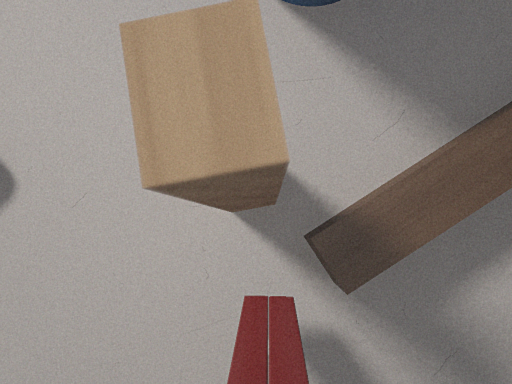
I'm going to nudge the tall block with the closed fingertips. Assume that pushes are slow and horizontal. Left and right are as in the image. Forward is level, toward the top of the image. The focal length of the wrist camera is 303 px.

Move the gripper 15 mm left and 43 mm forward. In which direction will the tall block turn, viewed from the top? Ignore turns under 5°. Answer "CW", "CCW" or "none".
CW

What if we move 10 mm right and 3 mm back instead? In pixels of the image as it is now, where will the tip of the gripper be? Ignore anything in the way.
[297, 316]

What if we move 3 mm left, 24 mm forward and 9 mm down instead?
[262, 236]

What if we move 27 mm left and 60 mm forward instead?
[197, 142]
